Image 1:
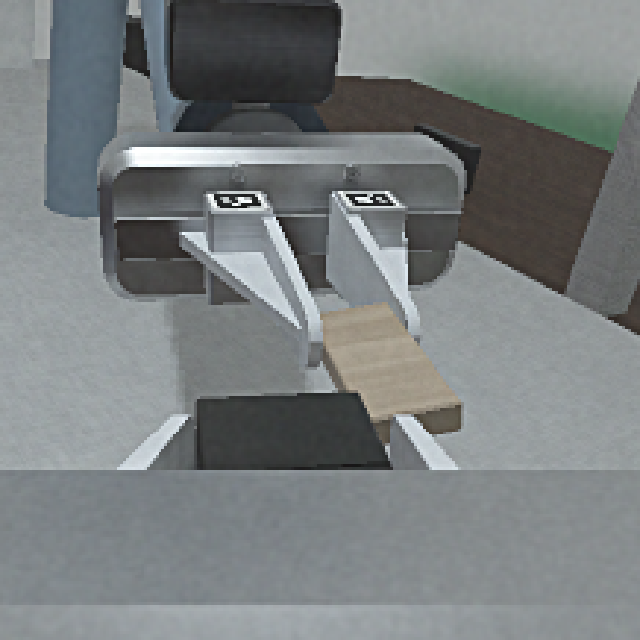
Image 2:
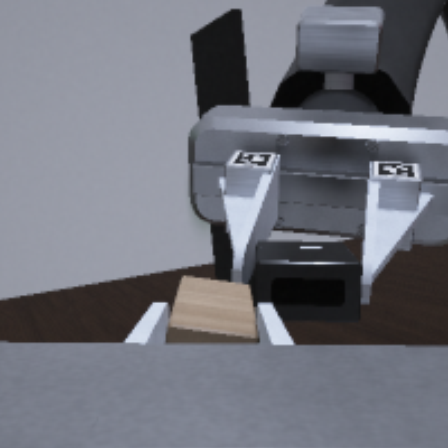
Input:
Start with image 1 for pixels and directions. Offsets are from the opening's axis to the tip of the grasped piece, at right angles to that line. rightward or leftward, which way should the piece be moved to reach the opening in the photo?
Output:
leftward

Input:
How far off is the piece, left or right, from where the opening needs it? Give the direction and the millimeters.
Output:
23.7 mm right

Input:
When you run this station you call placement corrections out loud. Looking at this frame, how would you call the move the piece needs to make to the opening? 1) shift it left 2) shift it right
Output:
1

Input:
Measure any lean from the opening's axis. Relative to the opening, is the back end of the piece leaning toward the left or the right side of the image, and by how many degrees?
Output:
Toward the left side, 3 degrees

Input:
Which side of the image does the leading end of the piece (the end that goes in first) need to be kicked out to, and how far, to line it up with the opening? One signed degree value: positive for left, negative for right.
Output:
3°

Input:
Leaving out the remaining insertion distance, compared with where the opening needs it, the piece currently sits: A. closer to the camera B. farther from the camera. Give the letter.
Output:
B

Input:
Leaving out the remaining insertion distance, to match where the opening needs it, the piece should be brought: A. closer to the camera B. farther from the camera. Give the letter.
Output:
A

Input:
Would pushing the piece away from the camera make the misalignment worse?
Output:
Yes
